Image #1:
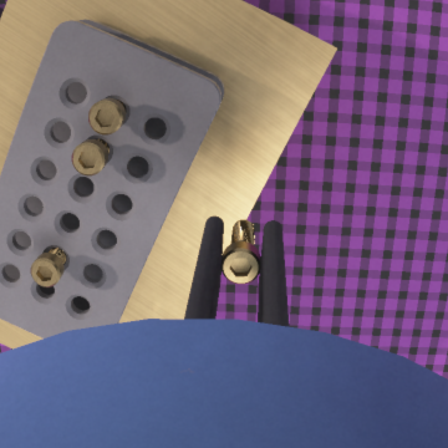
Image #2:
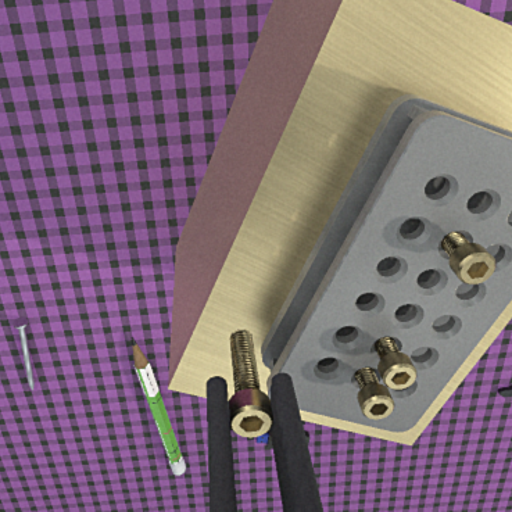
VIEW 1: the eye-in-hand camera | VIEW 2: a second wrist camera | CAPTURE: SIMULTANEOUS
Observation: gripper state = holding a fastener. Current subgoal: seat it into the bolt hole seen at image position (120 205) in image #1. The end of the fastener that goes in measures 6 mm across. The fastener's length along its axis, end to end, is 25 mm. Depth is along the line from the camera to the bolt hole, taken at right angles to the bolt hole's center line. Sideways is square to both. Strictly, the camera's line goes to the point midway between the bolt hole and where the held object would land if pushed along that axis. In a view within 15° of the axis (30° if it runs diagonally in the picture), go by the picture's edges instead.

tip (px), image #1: [243, 229]
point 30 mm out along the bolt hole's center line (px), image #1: [94, 244]
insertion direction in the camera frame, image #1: [0.02, -0.43, 0.90]
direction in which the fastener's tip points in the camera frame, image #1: [0.02, -0.44, 0.90]
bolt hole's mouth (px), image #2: [368, 305]
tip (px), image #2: [241, 337]
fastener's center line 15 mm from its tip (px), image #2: [246, 385]
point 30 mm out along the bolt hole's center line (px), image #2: [413, 395]
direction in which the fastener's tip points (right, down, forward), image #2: [-0.03, -0.42, 0.91]
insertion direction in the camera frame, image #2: [-0.03, -0.43, 0.90]
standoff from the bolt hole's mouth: 10.5 mm
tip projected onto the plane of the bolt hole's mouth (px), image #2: [237, 309]
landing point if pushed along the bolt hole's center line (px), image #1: [244, 216]

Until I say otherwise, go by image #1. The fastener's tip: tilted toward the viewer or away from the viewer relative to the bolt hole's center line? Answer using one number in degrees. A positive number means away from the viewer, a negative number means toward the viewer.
-0.5
